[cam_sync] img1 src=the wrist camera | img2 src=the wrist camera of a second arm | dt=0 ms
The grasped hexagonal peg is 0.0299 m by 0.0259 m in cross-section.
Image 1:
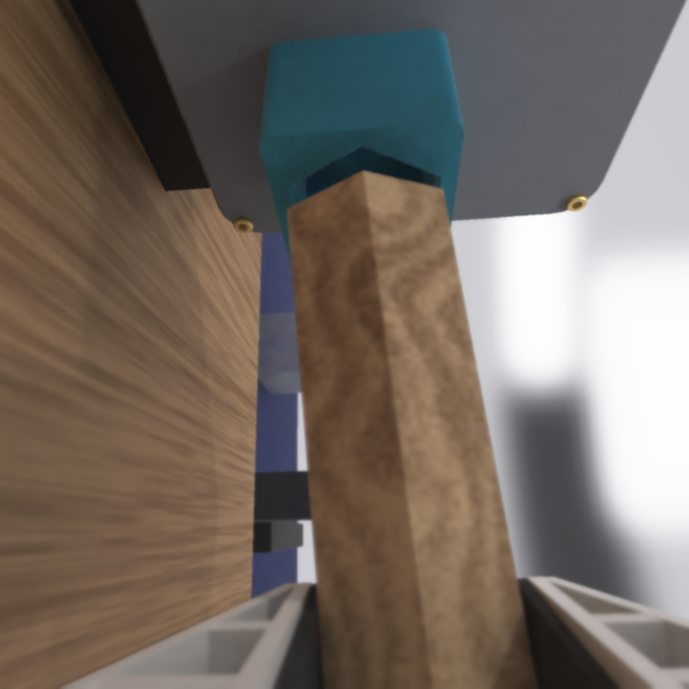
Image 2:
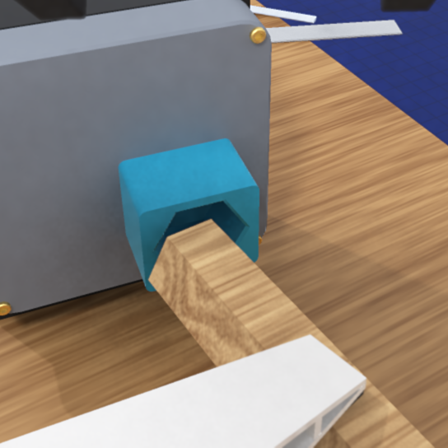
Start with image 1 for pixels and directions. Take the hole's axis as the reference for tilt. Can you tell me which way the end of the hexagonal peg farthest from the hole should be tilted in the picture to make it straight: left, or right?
Left
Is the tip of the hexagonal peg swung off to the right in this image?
No.
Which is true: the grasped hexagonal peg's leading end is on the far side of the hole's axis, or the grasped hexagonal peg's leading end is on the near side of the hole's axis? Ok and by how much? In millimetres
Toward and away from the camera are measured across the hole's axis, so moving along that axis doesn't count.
Near side, 6.0 mm
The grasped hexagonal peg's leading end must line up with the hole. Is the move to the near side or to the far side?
Far side
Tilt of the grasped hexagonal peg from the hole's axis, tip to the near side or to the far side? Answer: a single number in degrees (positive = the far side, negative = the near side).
-12
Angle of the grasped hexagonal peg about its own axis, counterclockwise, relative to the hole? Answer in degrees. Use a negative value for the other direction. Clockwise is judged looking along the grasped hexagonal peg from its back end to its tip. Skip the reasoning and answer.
0
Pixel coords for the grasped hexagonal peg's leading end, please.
(365, 219)
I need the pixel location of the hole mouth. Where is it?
(365, 213)
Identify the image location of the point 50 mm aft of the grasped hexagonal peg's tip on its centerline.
(404, 511)
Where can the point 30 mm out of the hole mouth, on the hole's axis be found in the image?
(371, 346)
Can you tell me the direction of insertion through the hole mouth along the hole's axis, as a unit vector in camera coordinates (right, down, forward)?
[-0.02, -0.87, 0.49]
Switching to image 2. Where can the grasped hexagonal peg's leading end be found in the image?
(191, 259)
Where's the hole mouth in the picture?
(202, 239)
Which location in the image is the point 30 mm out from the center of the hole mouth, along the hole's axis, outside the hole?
(234, 306)
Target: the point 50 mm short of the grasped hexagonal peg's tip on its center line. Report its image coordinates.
(282, 363)
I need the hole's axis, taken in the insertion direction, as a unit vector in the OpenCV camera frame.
[-0.38, -0.55, 0.74]
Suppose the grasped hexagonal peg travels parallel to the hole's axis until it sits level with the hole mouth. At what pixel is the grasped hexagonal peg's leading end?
(184, 244)
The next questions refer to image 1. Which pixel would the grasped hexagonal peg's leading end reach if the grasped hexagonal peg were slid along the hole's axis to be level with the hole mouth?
(364, 190)
